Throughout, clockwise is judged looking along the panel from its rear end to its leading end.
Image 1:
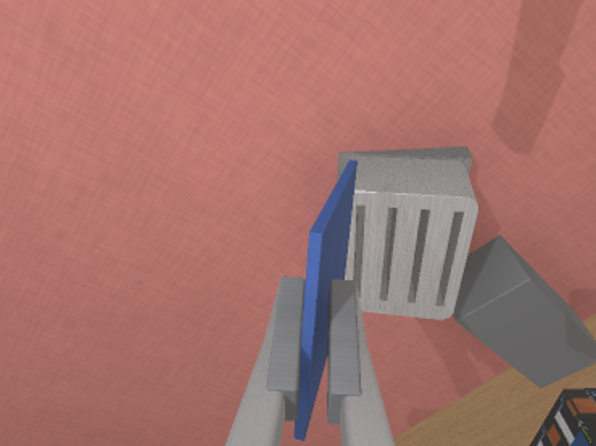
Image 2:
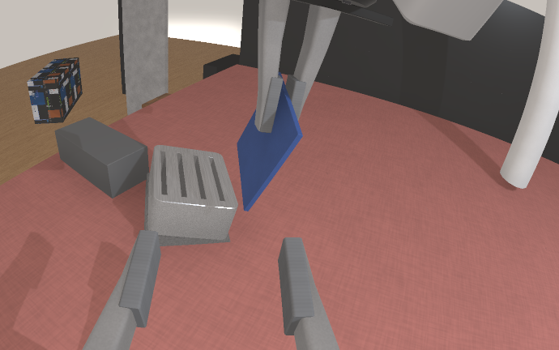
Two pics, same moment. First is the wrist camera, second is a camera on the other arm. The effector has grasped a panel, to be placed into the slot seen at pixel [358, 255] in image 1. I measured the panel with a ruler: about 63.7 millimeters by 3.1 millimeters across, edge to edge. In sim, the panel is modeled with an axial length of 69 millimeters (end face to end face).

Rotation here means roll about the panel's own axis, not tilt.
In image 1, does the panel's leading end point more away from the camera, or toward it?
Away
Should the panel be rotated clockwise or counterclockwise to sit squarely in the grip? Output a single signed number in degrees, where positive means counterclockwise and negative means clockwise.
2
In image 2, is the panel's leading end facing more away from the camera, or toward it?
Away
